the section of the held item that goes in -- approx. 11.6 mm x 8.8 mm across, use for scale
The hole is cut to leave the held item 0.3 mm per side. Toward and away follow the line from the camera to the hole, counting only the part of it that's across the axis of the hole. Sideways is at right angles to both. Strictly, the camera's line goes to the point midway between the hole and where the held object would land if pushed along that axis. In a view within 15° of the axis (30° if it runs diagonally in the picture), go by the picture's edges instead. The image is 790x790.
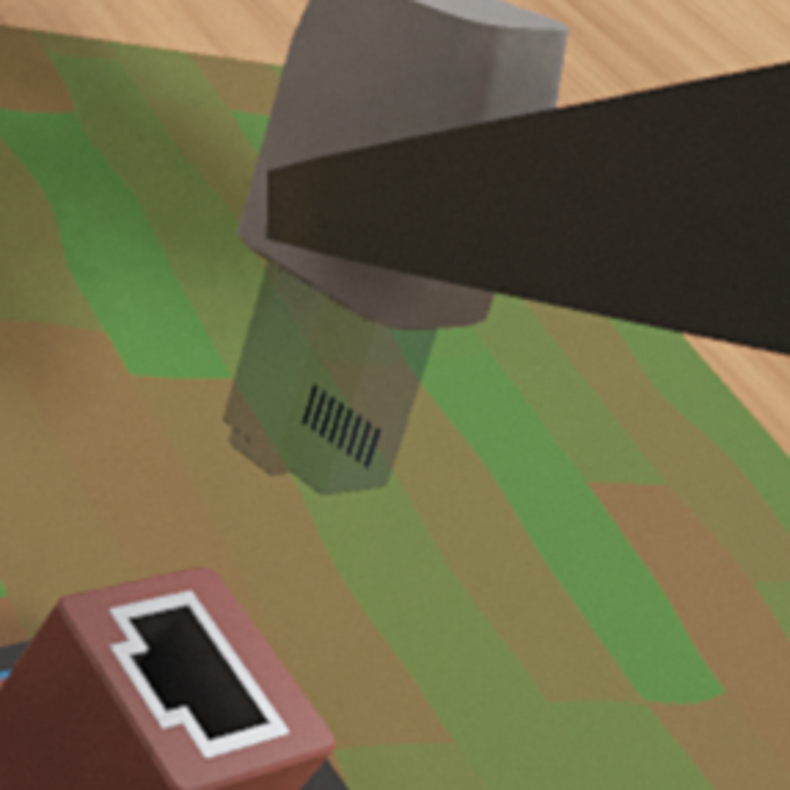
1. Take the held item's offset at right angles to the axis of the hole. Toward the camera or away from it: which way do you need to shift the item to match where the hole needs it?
Toward
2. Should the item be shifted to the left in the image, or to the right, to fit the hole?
It should be shifted to the right.
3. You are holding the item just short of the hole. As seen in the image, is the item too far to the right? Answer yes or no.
No
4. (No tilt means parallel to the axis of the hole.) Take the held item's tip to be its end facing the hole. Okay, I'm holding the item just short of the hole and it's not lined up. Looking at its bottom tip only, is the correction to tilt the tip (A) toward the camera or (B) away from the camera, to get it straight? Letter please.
B
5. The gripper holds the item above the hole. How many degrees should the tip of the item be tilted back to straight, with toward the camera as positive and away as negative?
-9°
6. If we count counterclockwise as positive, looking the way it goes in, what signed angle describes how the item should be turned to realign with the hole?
4°
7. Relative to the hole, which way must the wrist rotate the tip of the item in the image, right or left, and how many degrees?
Left, 17 degrees
